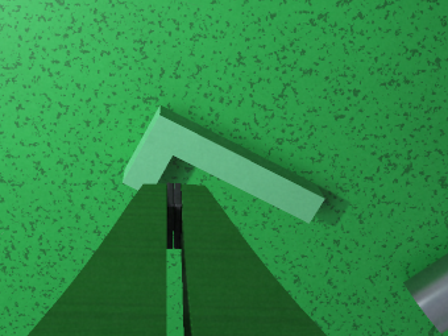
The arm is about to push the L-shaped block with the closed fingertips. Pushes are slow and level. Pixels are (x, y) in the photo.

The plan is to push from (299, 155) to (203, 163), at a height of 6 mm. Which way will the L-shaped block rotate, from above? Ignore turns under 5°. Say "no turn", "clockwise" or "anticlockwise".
clockwise
